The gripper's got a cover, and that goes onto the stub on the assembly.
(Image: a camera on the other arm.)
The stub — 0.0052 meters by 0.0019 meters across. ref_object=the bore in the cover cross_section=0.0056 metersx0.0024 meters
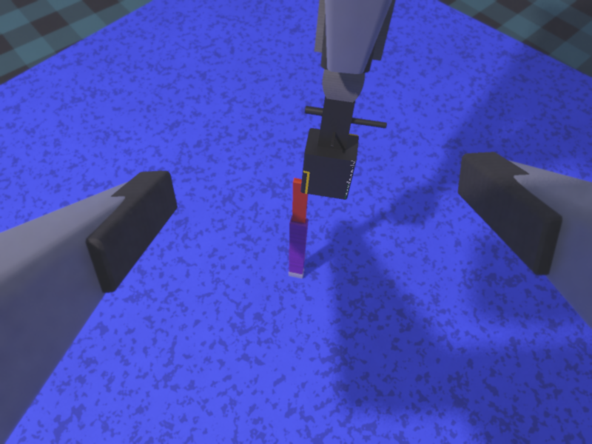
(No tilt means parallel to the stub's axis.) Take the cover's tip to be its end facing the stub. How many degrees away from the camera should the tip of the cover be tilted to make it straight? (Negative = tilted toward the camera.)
10°
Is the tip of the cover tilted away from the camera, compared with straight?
No
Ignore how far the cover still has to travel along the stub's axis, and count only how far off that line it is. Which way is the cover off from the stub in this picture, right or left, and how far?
Right, 8.0 mm
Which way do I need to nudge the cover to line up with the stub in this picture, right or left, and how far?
Left, 8.0 mm
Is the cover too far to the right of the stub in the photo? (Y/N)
Y
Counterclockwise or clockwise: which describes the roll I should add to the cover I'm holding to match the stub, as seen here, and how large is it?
Clockwise, 3°.
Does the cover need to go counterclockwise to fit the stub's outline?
No
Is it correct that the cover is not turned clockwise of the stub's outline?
Yes
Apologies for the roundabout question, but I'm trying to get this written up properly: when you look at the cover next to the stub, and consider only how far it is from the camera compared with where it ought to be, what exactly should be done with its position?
Move it farther from the camera
